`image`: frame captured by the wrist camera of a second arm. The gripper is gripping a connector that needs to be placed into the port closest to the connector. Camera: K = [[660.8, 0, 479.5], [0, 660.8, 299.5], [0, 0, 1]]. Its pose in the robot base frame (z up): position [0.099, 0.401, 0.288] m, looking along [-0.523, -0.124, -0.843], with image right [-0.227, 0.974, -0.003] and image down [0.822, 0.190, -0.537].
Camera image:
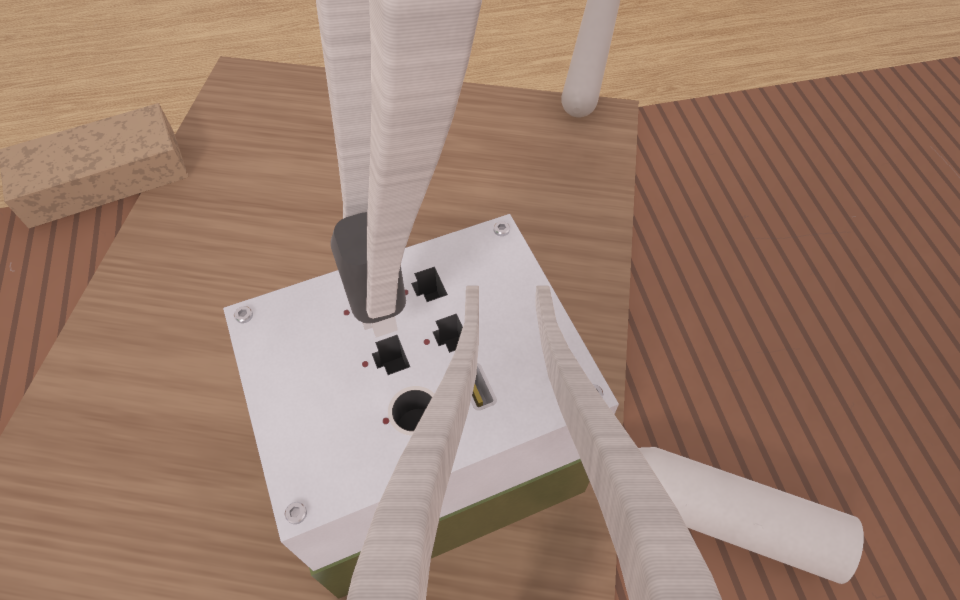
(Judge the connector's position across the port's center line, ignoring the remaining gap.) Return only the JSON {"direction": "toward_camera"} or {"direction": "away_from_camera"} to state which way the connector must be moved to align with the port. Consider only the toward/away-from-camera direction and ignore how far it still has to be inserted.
{"direction": "toward_camera"}
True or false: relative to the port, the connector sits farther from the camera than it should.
True
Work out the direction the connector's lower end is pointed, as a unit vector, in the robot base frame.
[-0.08, -0.05, -1.00]
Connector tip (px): (380, 317)
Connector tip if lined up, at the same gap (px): (386, 331)
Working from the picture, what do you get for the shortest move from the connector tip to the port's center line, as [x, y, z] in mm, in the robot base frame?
[4.0, 3.1, 0.0]
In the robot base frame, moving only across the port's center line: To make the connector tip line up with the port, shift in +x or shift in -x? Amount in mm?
4.0 mm +x
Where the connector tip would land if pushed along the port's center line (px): (386, 341)
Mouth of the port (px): (392, 354)
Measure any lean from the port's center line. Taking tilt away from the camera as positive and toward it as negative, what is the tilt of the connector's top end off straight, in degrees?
-6°
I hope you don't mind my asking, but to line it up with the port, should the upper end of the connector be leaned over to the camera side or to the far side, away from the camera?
Far side
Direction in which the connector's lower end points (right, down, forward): [-0.03, 0.46, 0.89]
